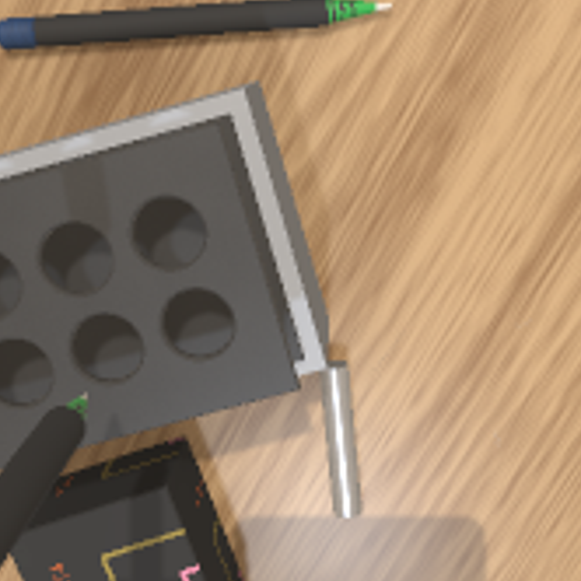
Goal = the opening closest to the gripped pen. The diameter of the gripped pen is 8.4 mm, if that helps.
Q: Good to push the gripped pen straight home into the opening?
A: Yes. It's lined up and straight, so slide it straight in.
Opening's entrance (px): x=106, y=349
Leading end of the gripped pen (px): x=86, y=395
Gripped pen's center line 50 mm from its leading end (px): x=9, y=504
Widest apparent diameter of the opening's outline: 72 px
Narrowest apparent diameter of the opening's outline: 66 px
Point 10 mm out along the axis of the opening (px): x=96, y=363
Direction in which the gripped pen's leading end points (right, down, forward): [0.00, -0.23, 0.97]
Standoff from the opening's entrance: 24.9 mm
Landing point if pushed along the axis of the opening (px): x=112, y=358
